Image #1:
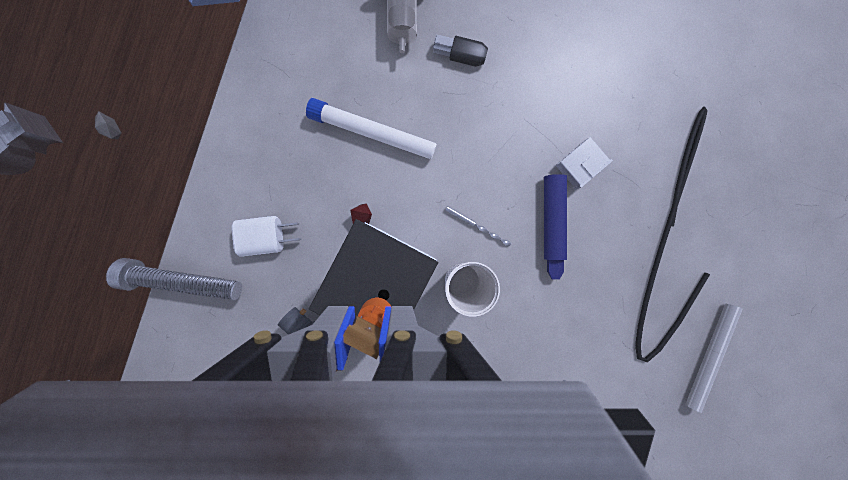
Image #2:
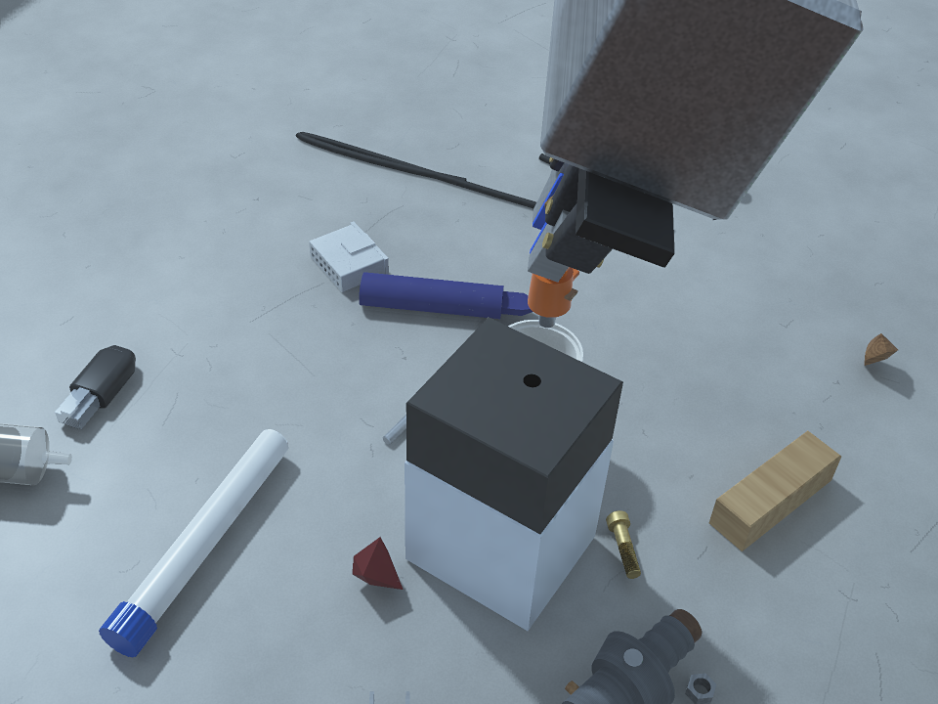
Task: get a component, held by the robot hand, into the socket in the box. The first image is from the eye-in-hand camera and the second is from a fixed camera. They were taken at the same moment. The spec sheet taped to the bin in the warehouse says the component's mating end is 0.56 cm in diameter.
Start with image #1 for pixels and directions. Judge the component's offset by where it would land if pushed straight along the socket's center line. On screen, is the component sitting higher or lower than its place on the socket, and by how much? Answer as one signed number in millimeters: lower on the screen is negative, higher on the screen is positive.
-2.8 mm
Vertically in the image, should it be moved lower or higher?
Higher
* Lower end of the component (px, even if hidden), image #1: [378, 310]
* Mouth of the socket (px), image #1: [383, 295]
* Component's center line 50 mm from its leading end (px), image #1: [363, 341]
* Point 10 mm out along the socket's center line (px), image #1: [381, 297]
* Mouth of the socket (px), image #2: [532, 380]
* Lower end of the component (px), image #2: [546, 322]
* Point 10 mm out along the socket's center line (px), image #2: [534, 360]
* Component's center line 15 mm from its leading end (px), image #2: [551, 288]
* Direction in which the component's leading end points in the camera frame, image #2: [-0.04, 0.72, 0.70]
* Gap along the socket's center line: 28.1 mm
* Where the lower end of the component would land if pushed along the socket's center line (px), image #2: [540, 380]
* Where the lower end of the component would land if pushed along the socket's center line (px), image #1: [384, 300]
